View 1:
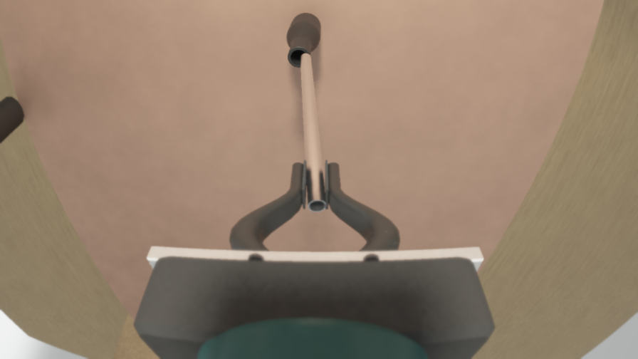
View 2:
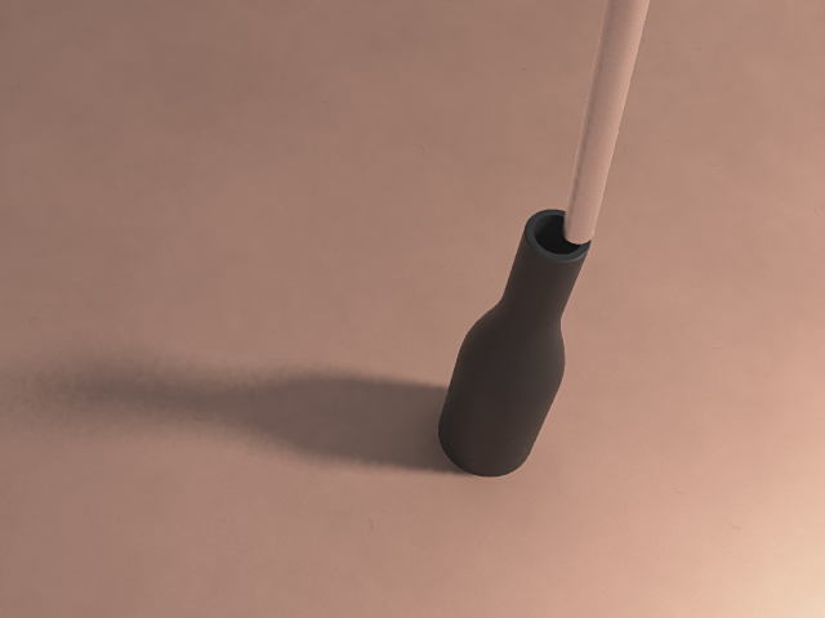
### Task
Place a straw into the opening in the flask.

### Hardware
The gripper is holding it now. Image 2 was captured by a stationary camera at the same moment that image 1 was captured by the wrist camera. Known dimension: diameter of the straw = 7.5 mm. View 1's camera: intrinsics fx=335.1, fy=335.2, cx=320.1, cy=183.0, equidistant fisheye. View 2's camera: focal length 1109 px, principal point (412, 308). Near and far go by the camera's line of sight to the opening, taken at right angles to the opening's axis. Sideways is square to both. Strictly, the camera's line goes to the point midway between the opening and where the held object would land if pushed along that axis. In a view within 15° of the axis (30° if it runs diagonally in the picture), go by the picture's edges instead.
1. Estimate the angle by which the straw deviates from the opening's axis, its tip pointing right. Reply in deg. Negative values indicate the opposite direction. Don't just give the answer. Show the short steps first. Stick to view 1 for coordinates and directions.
Tip at (305, 58)
50 mm back along its center line: (308, 92)
If it were straight, that would be at (301, 84)
The difference has a component of 8.7 px right
At about 1.69 px/mm, that's 8.7 / 1.69 = 5.1 mm
Its rear end leans asin(5.1 / 50) = 6° that way, so its tip points left
Answer: -6
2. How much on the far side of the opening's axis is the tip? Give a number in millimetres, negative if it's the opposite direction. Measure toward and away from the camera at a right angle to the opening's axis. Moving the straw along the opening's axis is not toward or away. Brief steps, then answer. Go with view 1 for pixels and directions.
View 1: tip at (305, 58), opening at (298, 57)
View 2: tip at (577, 230), opening at (558, 234)
Let g be the gap along the axis, d the offset away from view 1's camera, and s the offset to the right in view 1
s ≈ 5.1 mm
In view 1 it looks -0.6 mm out along the axis: 0.31 g + 0.95 d - 0.03 s = -0.6
In view 2 it looks 2.4 mm out along the axis: 0.65 g - 0.07 d - 0.76 s = 2.4
Solving: g = 9.3 mm, d = -3.5 mm
Answer: -3.5
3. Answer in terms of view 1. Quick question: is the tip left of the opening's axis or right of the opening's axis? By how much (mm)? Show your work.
Tip at (305, 58), opening at (298, 57)
Gap along the axis ≈ 9.3 mm
Pushed straight in, it lands at (306, 54)
Its miss has a component of 6.9 px right
Scale that way ≈ 1.34 px/mm
Offset = 6.9 / 1.34 = 5.1 mm
Answer: right, 5.1 mm
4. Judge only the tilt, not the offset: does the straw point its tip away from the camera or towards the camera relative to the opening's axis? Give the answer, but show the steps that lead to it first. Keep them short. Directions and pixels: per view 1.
If it were straight, the straw would be seen about 18° from end-on
It's seen about 25° from end-on
Its rear end leans 25 - 18 = 7° away from the camera, so its tip points towards the camera
Answer: towards
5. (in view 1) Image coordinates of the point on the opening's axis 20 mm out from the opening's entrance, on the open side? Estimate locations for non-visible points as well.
(296, 66)
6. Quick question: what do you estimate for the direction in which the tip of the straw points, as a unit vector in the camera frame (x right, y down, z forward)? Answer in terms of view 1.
[-0.07, -0.72, 0.69]
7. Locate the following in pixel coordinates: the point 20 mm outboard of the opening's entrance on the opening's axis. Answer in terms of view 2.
(577, 181)
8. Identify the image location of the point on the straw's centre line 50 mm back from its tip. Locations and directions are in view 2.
(608, 89)
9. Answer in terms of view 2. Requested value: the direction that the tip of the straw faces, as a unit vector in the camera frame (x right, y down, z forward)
[0.01, 0.50, 0.87]
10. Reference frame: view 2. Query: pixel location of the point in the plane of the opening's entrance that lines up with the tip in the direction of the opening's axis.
(568, 254)
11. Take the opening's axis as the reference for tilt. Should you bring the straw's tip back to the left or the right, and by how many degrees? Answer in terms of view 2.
The left, 5°
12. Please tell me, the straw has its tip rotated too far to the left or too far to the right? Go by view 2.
Too far to the right.
